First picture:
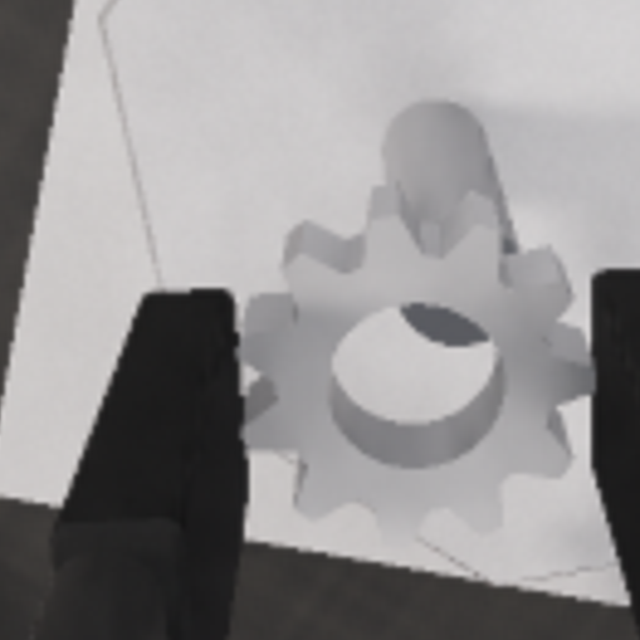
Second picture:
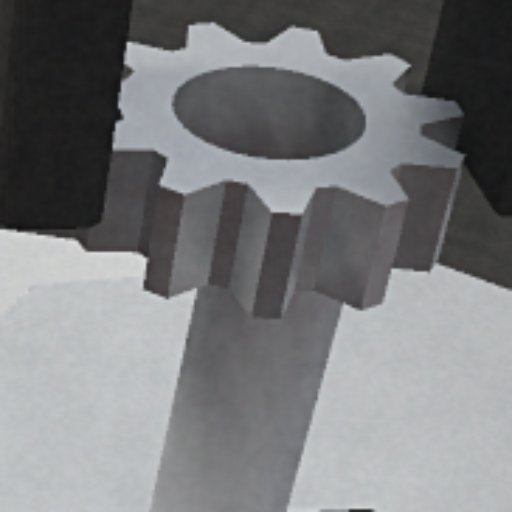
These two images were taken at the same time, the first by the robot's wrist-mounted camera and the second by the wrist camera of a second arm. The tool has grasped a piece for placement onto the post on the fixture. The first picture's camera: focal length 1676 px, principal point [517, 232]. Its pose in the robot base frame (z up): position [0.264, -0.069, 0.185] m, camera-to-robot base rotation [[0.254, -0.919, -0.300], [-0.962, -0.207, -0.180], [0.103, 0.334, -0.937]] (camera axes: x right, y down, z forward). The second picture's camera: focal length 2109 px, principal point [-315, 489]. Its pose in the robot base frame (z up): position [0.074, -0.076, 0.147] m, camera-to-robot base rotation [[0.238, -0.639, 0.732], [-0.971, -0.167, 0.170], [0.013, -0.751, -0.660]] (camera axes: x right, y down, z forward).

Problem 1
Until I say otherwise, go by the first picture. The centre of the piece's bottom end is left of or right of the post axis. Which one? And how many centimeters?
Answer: left, 0.47 cm
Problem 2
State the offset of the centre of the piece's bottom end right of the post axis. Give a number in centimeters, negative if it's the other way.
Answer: -0.47
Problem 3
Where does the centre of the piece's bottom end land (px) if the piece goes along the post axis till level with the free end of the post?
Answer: [411, 324]
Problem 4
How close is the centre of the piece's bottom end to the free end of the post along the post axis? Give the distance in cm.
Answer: 0.46 cm
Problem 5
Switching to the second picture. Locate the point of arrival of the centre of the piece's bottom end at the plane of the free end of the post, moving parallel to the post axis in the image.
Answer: [237, 263]
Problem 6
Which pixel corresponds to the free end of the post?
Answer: [283, 238]
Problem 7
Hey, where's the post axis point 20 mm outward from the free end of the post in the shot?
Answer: [339, 5]
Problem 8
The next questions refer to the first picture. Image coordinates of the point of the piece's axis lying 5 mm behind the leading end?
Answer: [415, 369]
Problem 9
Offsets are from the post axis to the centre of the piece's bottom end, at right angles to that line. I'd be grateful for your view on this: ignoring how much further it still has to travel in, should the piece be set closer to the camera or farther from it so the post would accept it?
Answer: closer
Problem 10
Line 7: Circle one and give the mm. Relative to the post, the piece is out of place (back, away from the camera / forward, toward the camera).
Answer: Back, away from the camera, 2.8 mm
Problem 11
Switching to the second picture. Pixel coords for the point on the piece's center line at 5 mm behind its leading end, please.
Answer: [260, 155]
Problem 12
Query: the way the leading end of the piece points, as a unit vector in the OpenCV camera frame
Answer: [0.01, 0.77, 0.64]
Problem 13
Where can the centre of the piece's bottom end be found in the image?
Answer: [249, 213]
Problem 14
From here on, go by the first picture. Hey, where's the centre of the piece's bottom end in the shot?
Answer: [413, 345]
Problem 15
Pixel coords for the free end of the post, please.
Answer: [461, 285]
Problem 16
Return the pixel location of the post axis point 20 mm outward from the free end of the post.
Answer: [481, 386]
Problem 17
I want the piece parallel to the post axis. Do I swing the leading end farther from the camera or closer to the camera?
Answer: closer
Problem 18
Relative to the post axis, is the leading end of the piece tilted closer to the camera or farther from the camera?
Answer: farther
